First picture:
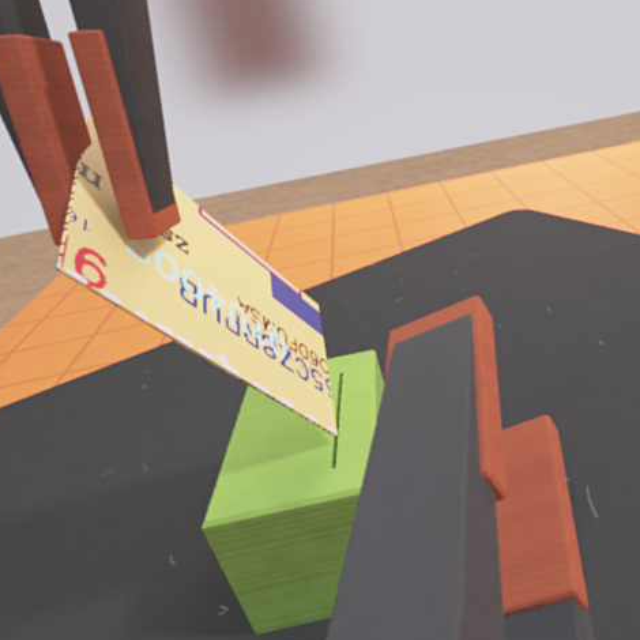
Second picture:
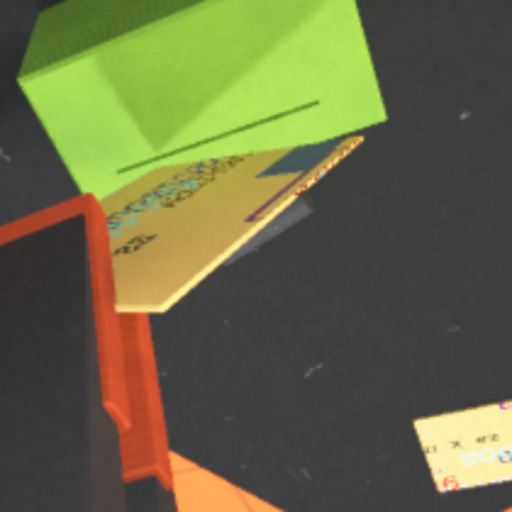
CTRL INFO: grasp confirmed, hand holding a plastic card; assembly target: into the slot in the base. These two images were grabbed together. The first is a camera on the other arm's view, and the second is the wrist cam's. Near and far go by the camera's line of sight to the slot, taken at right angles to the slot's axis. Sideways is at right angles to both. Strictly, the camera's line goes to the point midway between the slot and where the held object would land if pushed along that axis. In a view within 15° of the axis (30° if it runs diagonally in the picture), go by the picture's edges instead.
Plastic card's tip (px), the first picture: (326, 366)
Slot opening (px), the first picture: (337, 415)
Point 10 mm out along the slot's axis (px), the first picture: (329, 388)
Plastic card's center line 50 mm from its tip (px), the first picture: (204, 278)
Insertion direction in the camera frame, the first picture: [0.15, 0.85, 0.51]
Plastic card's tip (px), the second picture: (250, 154)
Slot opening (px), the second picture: (212, 139)
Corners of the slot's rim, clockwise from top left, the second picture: (118, 169), (313, 101), (315, 105), (120, 173)
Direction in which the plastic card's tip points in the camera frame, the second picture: [0.59, -0.36, 0.72]
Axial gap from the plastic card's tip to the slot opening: 13.5 mm
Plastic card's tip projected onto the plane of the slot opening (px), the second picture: (245, 125)
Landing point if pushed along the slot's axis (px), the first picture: (337, 400)
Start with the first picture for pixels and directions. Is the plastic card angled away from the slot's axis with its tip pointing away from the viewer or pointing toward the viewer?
Away
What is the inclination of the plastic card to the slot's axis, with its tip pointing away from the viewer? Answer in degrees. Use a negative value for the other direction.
20
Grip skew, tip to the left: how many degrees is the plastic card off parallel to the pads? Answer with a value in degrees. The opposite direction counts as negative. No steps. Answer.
-27
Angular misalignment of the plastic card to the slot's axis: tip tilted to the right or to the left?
Right
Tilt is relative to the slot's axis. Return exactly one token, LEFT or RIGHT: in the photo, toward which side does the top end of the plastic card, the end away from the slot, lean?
LEFT
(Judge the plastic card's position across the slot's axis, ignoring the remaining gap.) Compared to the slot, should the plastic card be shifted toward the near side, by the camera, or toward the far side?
Toward the near side, 8.7 mm.
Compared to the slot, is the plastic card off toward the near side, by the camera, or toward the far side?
Toward the far side, 8.7 mm.
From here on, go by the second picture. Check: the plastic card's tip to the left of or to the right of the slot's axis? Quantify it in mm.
Right, 8.5 mm
